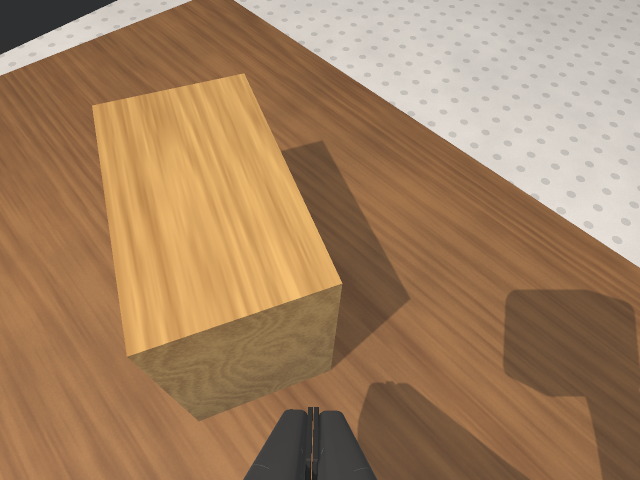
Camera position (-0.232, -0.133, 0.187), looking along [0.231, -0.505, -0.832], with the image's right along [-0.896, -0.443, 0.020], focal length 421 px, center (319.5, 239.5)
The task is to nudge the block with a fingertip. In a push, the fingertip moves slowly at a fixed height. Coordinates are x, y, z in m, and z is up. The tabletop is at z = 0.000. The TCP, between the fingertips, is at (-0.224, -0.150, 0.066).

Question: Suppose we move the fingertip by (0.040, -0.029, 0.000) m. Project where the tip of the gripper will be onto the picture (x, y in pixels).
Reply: (243, 284)

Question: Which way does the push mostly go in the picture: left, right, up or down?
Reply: up

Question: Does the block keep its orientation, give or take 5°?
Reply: Yes.

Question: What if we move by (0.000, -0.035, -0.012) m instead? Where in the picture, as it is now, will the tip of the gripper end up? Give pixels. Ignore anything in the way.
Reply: (360, 335)
